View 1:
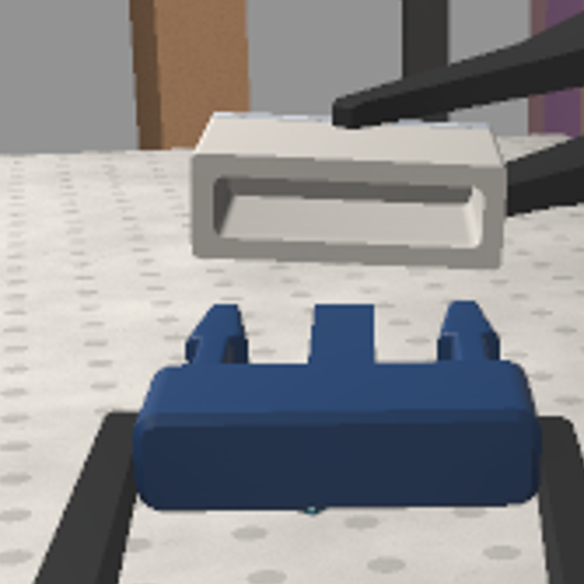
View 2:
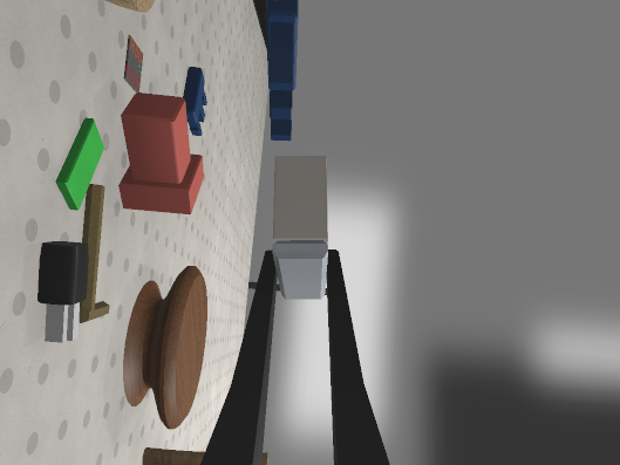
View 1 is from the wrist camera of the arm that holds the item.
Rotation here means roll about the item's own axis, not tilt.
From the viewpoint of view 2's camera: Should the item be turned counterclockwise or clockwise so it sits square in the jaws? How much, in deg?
counterclockwise, 2°

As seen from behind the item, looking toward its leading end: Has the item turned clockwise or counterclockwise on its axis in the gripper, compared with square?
counterclockwise

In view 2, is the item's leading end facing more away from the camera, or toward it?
toward

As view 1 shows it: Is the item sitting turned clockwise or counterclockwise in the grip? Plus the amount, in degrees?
counterclockwise, 2°

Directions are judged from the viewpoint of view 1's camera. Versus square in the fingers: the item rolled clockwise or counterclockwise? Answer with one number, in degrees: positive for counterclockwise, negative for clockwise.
2
